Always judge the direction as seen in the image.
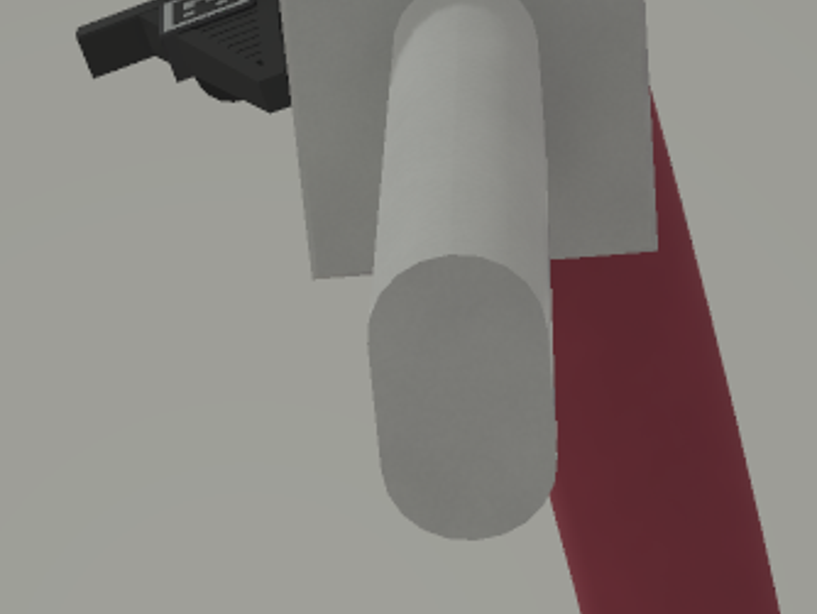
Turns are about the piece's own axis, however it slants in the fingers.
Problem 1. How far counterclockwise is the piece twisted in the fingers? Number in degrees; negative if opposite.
-14
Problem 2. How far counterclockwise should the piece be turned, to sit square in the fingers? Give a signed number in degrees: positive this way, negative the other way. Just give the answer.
14
